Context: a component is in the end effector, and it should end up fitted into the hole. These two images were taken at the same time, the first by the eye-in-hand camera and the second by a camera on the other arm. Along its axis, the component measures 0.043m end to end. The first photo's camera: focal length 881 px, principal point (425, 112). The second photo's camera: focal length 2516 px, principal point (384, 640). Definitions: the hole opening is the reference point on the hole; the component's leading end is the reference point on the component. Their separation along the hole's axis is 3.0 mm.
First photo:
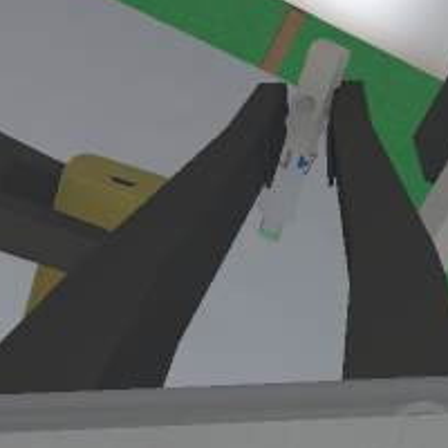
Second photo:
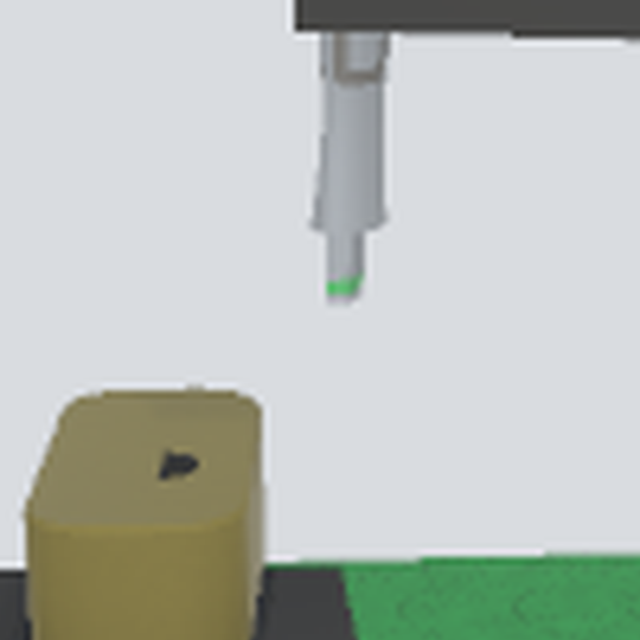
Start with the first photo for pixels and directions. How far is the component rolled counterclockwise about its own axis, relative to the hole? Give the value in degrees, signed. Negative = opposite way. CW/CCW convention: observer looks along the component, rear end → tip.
-20.5
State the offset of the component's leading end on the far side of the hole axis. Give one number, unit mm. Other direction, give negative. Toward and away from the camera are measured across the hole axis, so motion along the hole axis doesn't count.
-12.9
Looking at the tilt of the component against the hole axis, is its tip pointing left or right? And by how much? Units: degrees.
right, 0.8°
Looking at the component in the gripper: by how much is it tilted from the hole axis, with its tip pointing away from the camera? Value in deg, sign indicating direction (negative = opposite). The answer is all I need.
2.9
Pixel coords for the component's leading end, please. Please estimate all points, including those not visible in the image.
(266, 237)
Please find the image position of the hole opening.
(123, 181)
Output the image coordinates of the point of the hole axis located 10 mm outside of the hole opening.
(135, 140)
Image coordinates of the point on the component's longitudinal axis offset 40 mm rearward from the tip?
(326, 62)
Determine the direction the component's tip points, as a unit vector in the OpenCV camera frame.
[-0.34, 0.88, 0.32]
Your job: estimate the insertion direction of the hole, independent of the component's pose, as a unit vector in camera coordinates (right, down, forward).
[-0.35, 0.90, 0.27]
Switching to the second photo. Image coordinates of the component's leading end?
(346, 298)
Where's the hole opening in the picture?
(179, 465)
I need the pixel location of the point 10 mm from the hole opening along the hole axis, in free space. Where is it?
(172, 317)
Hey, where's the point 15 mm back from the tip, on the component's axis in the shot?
(353, 103)
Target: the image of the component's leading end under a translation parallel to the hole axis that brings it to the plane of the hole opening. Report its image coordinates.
(346, 335)
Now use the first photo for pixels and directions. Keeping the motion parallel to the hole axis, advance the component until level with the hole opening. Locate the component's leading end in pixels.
(262, 249)
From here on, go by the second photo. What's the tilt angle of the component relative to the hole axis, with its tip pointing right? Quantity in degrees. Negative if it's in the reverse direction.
-2.9
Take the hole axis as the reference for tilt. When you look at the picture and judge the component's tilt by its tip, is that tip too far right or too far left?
The tip is too far left.
